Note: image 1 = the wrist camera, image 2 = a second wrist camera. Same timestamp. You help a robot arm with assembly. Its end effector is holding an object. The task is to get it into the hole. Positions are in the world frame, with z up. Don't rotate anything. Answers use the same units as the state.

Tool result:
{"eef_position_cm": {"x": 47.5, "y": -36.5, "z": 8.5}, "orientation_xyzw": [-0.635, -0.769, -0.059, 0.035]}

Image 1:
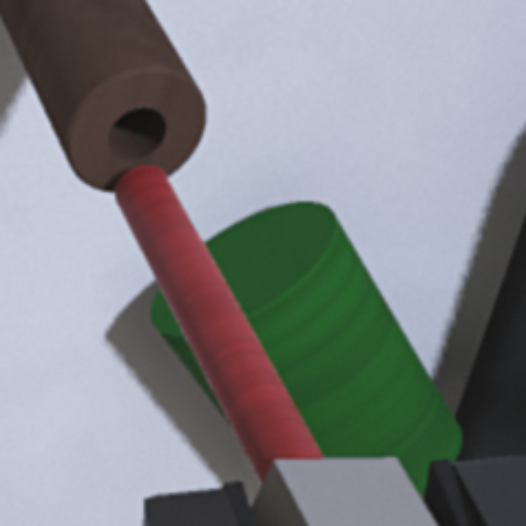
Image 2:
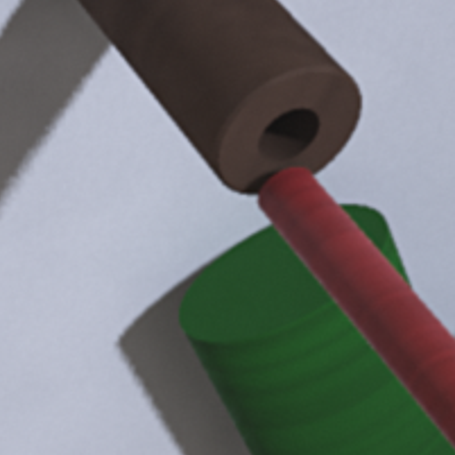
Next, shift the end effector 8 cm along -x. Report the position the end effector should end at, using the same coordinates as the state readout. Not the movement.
{"x": 39.5, "y": -36.5, "z": 8.5}
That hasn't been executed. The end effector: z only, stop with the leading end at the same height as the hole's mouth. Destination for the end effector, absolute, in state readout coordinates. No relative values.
{"x": 47.5, "y": -36.5, "z": 8.3}
